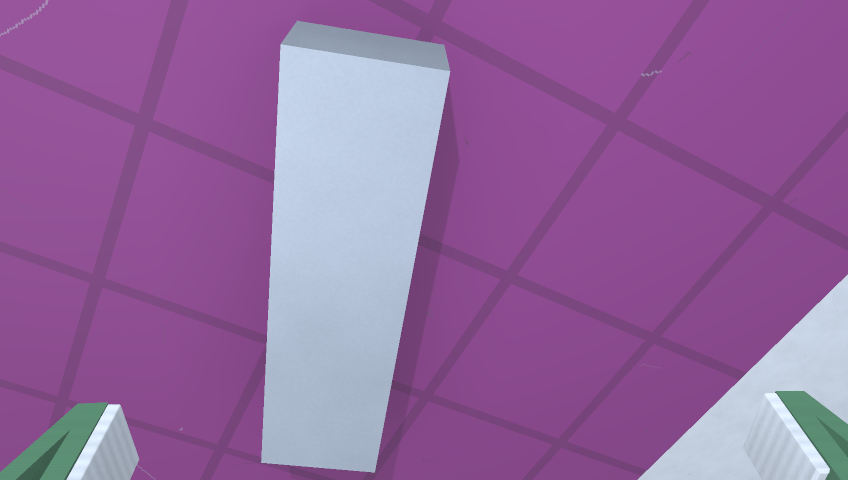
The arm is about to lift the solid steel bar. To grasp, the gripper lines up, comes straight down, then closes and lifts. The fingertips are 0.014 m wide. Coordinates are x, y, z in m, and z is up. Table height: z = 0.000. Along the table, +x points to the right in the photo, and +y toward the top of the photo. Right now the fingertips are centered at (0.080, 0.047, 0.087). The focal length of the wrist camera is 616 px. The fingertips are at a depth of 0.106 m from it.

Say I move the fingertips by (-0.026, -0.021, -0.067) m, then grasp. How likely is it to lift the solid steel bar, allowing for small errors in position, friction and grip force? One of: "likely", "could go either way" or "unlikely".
could go either way

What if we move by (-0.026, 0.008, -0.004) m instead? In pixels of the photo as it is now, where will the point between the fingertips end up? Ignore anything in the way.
(293, 378)

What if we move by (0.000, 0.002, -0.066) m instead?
(431, 227)
